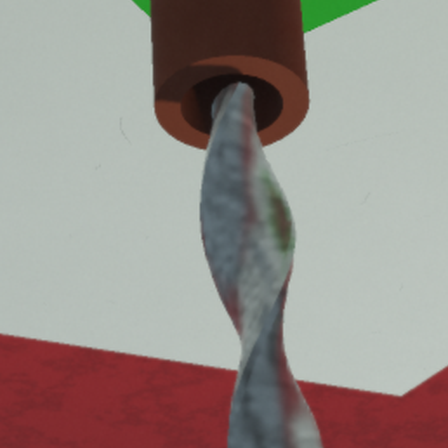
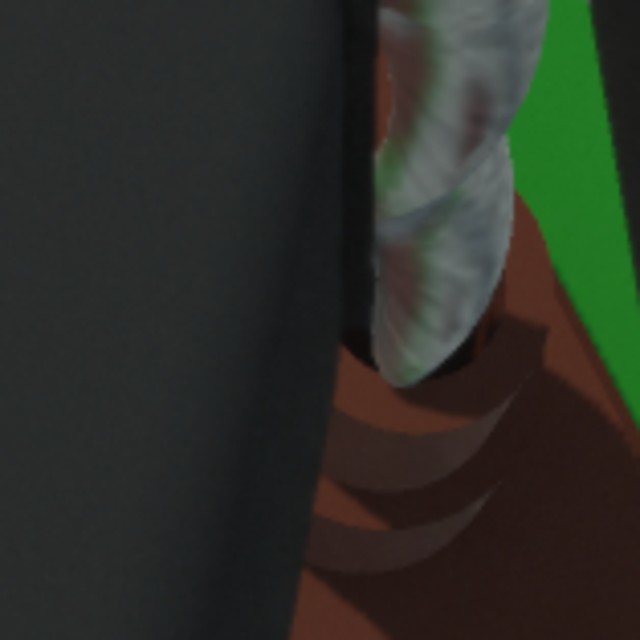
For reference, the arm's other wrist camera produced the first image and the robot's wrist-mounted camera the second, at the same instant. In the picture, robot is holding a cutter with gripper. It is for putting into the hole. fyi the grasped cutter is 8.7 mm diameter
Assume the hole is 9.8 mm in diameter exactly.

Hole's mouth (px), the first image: x=232, y=106
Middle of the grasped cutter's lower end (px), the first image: x=232, y=105
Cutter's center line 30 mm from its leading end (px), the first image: x=271, y=416
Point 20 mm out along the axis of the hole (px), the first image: x=244, y=295
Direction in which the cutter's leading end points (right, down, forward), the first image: [-0.12, -0.98, 0.15]
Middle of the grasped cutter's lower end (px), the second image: x=412, y=304
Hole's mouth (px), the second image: x=413, y=282
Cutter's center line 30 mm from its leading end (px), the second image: x=441, y=38
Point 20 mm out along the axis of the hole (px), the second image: x=453, y=185
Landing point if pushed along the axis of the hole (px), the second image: x=411, y=308
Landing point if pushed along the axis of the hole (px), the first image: x=232, y=98
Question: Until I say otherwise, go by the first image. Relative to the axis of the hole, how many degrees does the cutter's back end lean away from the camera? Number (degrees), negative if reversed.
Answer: +9.4
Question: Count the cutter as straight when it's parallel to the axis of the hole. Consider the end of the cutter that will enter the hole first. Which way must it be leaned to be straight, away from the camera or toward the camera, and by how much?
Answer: Away from the camera, 9.4°
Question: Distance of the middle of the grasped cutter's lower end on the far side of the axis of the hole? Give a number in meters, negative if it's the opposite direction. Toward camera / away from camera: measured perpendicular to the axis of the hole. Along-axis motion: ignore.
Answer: -0.0013
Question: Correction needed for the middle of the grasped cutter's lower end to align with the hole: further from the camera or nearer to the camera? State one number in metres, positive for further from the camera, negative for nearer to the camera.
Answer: +0.0013
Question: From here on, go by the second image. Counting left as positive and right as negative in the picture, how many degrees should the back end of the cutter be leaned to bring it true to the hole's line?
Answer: -2.6°
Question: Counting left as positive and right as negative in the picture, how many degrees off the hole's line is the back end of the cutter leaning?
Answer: 2.6°
